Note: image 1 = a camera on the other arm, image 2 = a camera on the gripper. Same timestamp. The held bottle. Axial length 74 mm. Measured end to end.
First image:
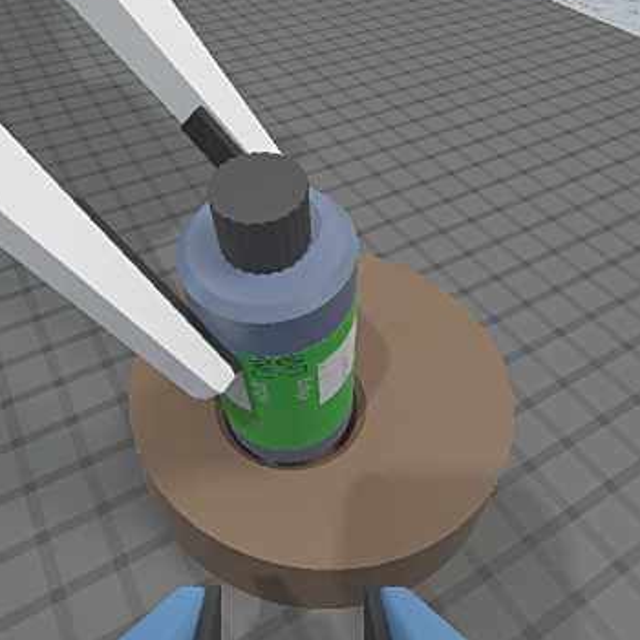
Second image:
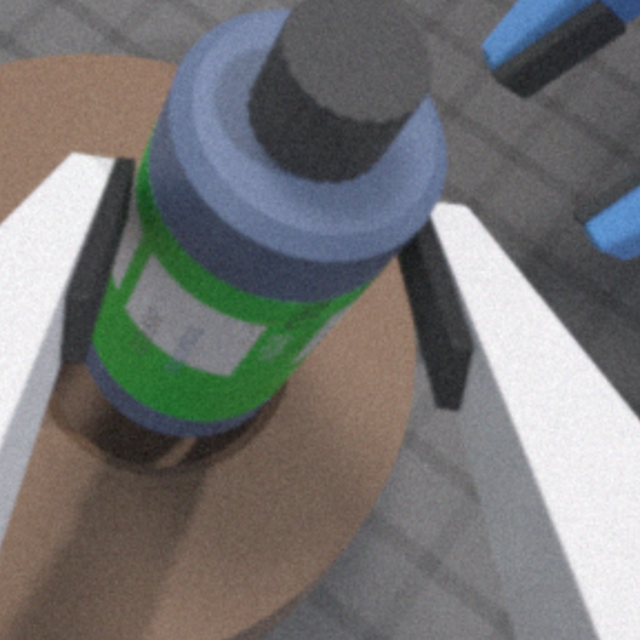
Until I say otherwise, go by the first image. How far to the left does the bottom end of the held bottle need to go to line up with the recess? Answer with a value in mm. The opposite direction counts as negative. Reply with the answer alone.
0
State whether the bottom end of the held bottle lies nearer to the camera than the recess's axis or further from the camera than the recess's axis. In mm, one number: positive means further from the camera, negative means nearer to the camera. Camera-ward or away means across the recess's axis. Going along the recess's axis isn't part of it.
-3
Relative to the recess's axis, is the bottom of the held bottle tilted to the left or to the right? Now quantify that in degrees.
right, 4°
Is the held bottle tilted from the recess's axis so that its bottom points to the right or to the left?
right
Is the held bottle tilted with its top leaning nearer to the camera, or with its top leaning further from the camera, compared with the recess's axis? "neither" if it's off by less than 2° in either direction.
nearer
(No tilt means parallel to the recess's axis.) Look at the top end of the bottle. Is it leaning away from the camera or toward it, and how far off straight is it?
Toward the camera, 9 degrees
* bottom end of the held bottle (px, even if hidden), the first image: [289, 403]
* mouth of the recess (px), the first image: [290, 400]
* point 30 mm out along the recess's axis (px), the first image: [292, 319]
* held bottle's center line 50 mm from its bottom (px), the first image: [271, 282]
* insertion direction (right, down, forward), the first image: [-0.02, 0.74, 0.67]
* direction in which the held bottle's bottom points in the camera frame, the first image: [0.06, 0.62, 0.78]
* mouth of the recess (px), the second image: [163, 349]
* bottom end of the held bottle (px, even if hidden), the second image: [181, 339]
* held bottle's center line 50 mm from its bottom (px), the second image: [282, 175]
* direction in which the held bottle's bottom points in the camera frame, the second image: [-0.28, 0.46, 0.84]
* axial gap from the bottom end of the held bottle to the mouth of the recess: 2 mm
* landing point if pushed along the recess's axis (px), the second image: [180, 345]
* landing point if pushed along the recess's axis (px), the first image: [289, 409]
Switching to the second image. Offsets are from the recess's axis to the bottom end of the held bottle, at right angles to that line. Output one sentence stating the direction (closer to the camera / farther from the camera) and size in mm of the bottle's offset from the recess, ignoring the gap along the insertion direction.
The bottle is 1 mm farther from the camera.
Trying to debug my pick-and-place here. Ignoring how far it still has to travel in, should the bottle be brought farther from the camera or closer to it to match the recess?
Closer
